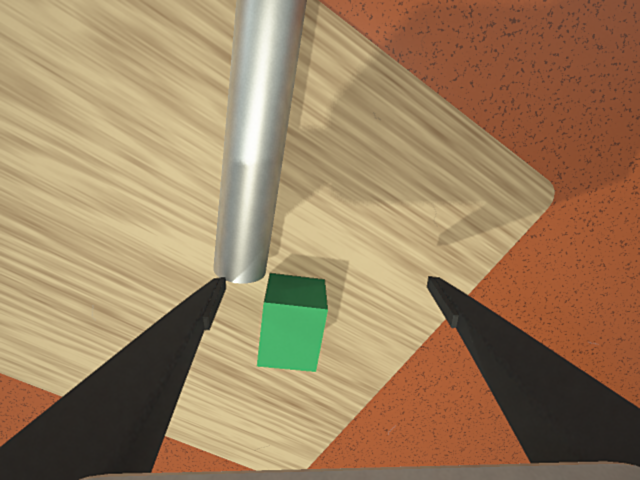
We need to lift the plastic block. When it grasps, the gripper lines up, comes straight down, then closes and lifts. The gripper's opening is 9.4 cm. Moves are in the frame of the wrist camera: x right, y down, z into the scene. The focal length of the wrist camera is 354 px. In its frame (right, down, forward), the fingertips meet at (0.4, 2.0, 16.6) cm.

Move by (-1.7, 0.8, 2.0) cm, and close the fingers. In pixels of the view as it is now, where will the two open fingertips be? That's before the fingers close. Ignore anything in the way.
(203, 293) and (382, 292)

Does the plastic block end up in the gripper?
Yes
